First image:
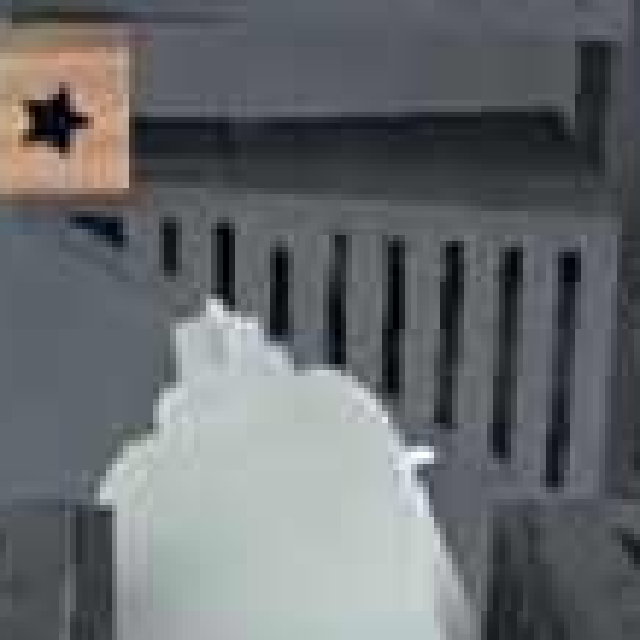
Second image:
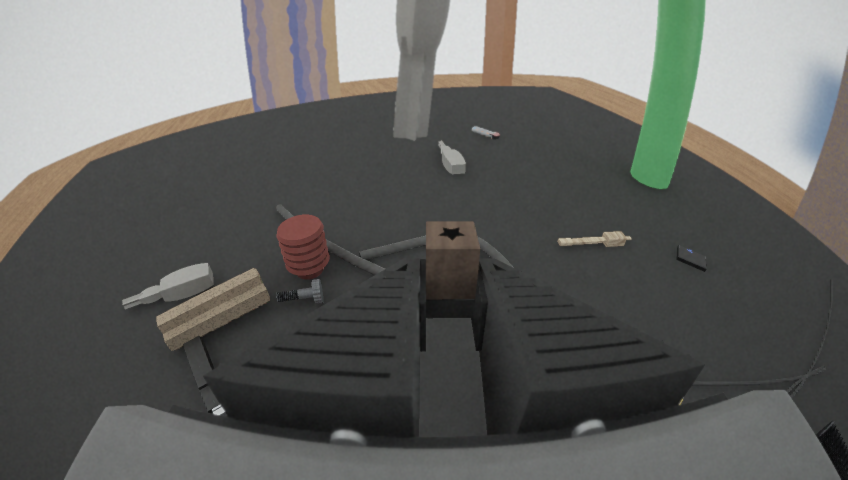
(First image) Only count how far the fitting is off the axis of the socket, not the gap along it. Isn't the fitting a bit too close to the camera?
No

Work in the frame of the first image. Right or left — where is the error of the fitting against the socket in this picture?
Right

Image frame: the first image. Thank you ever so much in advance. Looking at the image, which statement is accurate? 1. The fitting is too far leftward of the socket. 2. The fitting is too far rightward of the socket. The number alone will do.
2

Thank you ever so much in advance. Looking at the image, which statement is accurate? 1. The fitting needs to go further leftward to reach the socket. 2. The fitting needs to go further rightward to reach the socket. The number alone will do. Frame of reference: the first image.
1

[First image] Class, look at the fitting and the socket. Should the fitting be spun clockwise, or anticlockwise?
clockwise

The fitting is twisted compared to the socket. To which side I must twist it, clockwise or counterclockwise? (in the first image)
Clockwise

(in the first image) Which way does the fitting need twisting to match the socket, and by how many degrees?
Clockwise, 23°

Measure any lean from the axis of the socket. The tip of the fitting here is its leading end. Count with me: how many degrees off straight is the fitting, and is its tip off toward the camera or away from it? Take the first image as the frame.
6 degrees, away from the camera.

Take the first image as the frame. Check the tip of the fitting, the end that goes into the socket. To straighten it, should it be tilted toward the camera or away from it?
Toward the camera

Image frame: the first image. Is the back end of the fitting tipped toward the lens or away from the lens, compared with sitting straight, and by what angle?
Toward the lens, 6°
